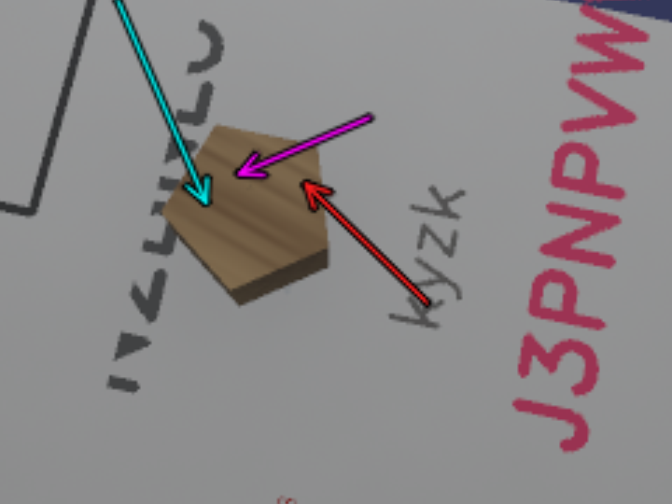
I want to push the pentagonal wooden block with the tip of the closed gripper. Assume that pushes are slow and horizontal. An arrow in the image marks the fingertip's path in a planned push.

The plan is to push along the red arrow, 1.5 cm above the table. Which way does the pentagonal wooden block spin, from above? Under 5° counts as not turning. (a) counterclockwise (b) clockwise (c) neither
a
